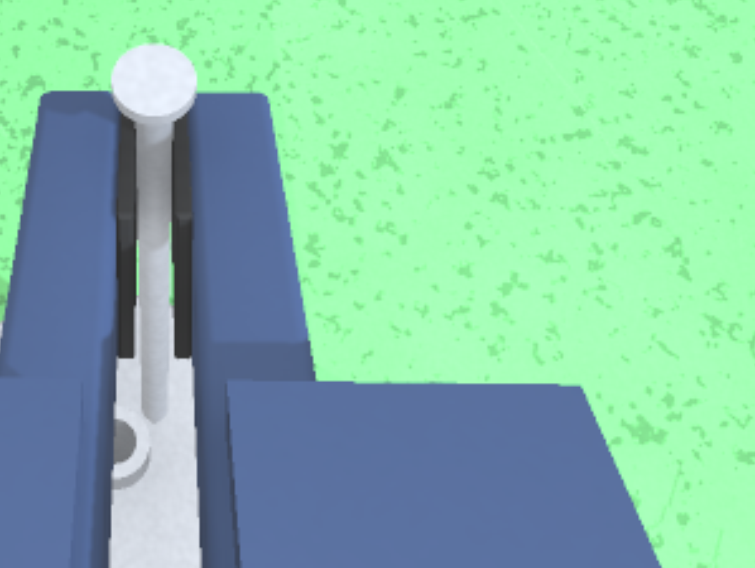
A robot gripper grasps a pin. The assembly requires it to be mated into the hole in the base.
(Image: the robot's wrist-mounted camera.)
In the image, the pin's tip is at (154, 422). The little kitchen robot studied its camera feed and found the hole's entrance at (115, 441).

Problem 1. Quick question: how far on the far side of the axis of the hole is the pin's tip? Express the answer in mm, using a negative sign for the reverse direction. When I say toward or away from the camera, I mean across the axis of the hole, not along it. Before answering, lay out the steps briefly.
Bottom at (154, 422), hole at (115, 441)
Gap along the axis ≈ 10.5 mm
Pushed straight in, it lands at (154, 460)
Its miss has a component of 20.3 px nearer to the camera
Scale that way ≈ 10.51 px/mm
Offset = 20.3 / 10.51 = 1.9 mm
Final answer: -1.9
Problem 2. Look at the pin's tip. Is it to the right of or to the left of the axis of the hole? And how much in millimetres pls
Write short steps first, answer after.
Bottom at (154, 422), hole at (115, 441)
Gap along the axis ≈ 10.5 mm
Pushed straight in, it lands at (154, 460)
Its miss has a component of 39.1 px to the right
Scale that way ≈ 10.04 px/mm
Offset = 39.1 / 10.04 = 3.9 mm
Final answer: Right, 3.9 mm
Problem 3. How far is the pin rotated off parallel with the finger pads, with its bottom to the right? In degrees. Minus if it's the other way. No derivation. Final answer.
0
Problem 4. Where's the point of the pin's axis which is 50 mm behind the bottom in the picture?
(154, 144)
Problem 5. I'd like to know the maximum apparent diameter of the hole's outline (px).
45 px
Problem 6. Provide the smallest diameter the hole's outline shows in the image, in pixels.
43 px
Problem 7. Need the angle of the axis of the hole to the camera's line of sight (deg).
19°
